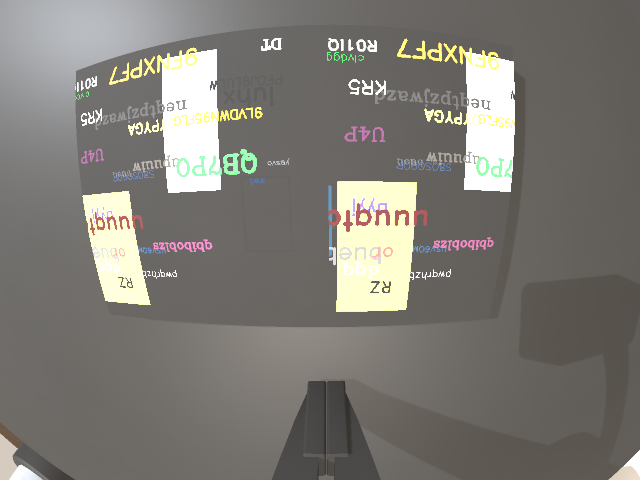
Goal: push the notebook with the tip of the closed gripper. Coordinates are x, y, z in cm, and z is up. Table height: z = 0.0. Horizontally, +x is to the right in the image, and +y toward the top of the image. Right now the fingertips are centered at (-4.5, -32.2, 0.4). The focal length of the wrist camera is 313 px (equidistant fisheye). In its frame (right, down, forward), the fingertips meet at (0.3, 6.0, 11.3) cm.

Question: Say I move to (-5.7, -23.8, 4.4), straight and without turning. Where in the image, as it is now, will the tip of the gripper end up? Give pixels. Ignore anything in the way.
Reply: (260, 189)

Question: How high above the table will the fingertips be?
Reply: 4.4 cm

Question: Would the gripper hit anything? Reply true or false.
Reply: false
